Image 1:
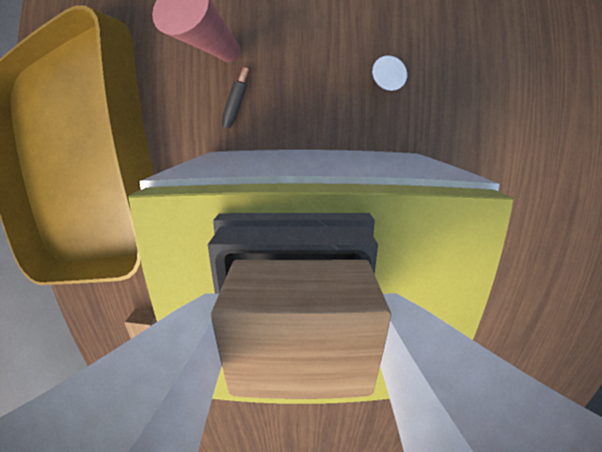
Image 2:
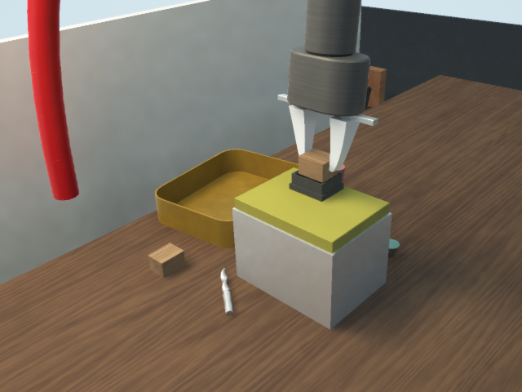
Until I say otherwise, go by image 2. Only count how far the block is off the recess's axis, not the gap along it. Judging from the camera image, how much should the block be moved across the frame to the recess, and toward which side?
1.7 mm toward the left

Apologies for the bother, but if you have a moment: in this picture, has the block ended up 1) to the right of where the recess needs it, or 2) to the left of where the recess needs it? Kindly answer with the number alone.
1

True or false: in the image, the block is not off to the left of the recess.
True

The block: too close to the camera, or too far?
Too close
